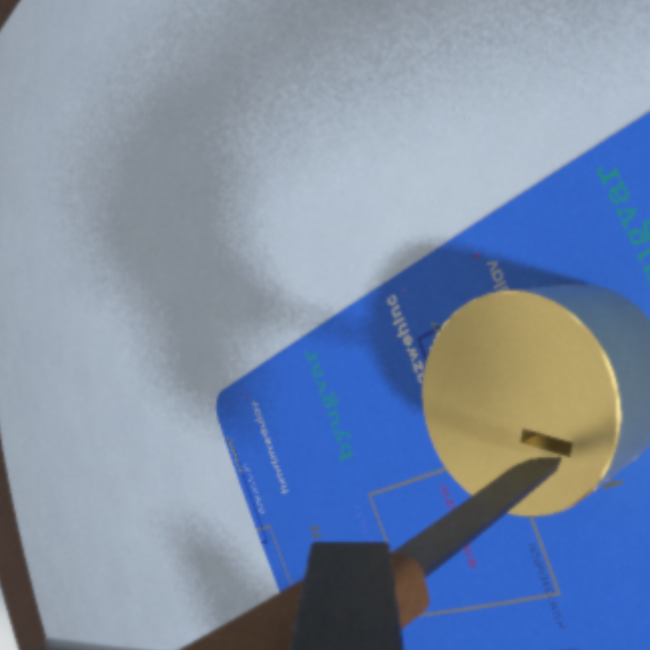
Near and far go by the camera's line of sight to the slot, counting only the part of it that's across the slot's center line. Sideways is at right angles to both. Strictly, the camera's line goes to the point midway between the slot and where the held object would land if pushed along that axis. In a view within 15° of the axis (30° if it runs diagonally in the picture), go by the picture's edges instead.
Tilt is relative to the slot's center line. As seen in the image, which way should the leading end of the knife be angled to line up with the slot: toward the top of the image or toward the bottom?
bottom
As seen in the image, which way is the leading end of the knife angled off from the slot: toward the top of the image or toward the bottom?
top
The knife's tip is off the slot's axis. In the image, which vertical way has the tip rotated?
Up
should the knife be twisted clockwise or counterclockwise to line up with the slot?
clockwise
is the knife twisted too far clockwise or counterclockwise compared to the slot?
counterclockwise
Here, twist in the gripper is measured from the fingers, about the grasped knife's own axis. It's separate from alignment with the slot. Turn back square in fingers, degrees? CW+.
+18°
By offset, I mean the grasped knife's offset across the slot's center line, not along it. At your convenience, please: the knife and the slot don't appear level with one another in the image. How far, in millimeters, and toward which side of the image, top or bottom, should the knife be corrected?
Toward the top, 4.4 mm
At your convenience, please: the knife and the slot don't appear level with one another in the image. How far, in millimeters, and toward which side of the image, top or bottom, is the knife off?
Toward the bottom, 4.4 mm
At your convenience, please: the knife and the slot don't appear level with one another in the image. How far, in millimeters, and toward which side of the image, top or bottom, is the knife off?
Toward the bottom, 4.4 mm
